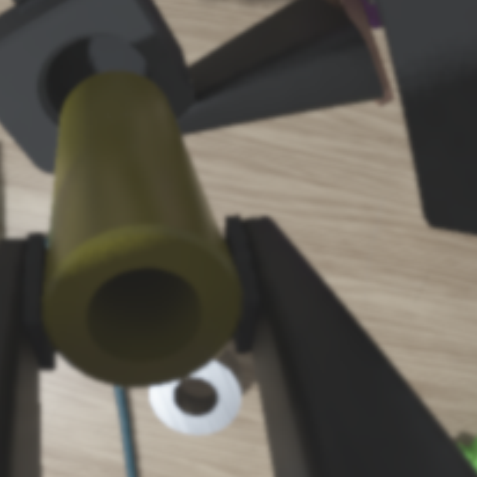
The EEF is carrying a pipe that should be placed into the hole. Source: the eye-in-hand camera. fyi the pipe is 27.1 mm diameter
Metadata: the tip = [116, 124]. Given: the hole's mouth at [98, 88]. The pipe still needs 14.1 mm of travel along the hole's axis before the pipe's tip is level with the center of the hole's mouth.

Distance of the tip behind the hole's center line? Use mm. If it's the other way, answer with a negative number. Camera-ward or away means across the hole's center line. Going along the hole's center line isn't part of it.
3
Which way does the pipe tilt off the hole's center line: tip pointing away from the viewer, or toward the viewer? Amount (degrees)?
Away, 13.3 deg
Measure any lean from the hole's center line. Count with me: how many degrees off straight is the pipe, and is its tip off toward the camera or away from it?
13.3 degrees, away from the camera.
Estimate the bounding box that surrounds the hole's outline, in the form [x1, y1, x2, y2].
[45, 40, 151, 132]
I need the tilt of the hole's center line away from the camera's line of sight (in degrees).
29.0 deg
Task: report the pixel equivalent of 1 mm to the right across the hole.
3.9
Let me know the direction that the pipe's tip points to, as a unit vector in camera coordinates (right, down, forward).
[-0.12, -0.49, 0.86]
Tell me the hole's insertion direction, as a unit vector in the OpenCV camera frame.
[-0.10, -0.68, 0.73]
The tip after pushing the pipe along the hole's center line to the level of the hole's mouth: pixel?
[114, 95]
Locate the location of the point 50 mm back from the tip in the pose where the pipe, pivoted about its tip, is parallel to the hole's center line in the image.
[129, 274]
